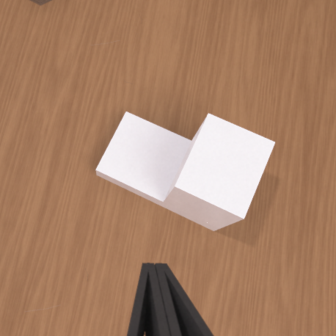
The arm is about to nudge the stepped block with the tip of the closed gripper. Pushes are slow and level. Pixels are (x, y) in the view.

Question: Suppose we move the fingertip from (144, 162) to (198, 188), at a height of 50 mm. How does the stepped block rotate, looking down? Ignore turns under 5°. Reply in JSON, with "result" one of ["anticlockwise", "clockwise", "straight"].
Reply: {"result": "anticlockwise"}
